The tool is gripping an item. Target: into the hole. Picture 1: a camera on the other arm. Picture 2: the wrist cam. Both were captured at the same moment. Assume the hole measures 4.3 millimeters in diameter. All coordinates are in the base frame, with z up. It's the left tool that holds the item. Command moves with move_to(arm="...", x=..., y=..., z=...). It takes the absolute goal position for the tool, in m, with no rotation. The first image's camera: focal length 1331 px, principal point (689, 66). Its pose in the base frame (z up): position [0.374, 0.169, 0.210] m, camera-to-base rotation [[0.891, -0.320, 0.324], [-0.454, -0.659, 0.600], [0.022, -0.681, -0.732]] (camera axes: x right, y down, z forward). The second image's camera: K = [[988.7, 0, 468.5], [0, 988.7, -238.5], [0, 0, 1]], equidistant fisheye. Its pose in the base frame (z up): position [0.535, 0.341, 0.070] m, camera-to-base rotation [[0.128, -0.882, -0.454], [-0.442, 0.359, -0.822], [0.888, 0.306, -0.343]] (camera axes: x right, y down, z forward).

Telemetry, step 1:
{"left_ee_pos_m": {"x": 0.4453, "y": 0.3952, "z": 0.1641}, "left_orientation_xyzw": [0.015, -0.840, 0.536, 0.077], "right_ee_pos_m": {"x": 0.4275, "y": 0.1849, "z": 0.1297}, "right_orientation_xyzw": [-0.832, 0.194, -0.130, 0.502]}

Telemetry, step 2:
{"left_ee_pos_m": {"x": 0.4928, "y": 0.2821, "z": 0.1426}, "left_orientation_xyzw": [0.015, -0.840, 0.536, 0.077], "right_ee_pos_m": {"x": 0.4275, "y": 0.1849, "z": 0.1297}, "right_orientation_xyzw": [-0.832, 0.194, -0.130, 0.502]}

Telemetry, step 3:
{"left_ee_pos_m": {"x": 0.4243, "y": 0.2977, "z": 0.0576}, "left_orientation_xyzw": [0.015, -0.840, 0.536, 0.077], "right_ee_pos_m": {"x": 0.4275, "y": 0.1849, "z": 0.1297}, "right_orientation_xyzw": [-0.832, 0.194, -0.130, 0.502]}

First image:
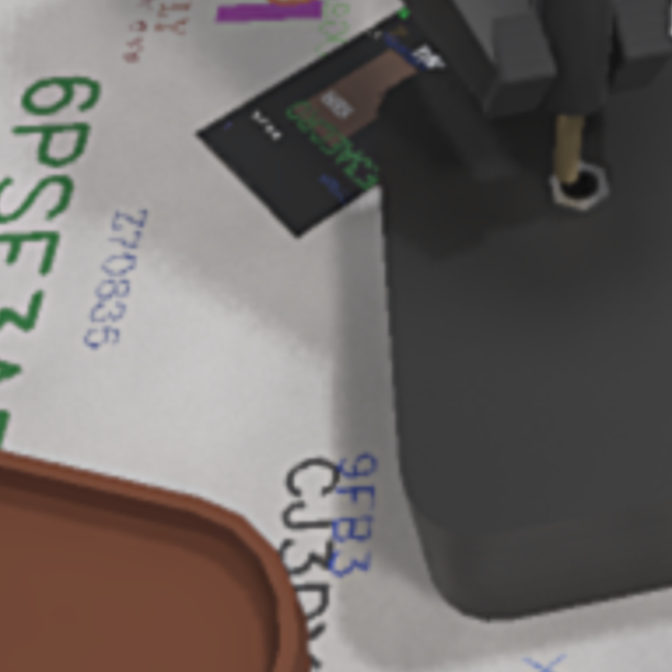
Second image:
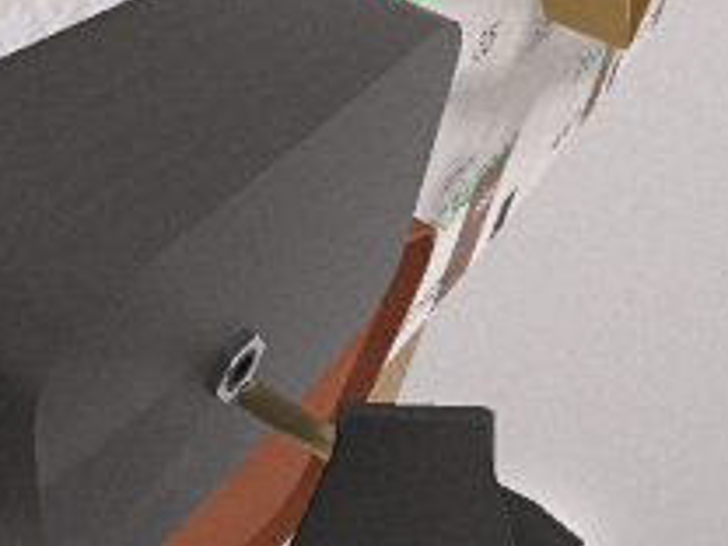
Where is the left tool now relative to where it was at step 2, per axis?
{"x": -0.0685, "y": 0.0156, "z": -0.0850}
